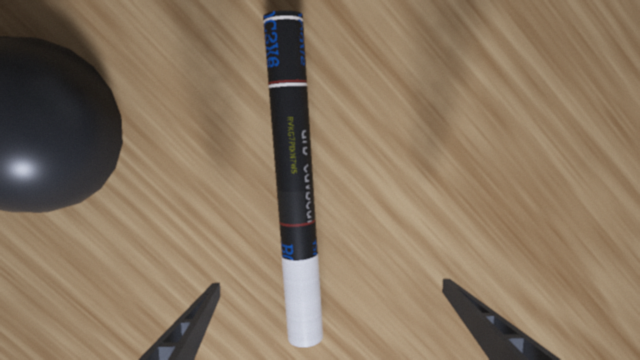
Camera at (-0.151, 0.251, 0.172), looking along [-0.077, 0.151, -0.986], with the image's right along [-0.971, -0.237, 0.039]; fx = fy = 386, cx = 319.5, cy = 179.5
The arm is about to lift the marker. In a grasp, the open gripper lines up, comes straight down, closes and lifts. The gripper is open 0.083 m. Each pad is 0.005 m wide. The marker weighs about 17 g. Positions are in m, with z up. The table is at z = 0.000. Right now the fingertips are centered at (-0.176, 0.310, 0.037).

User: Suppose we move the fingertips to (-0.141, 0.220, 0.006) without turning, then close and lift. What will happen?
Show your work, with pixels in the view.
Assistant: Open fingertips: (194, 33) and (397, 35)
Their height above the table: 0.006 m
Way in: clear.
The fingers overlap it by 0.010 m from their tips.
Width at the pads: 0.015 m
Once gripped, the pads press on it head-on.
Weight: about 17 g
Center of mass: (295, 188), 0.064 m horizontally from the middle of where it's gripped
The pads can hold that.
Answer: It's held firmly, and lifts cleanly.

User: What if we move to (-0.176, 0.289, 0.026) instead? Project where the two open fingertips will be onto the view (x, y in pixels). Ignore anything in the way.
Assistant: (236, 228) and (448, 226)
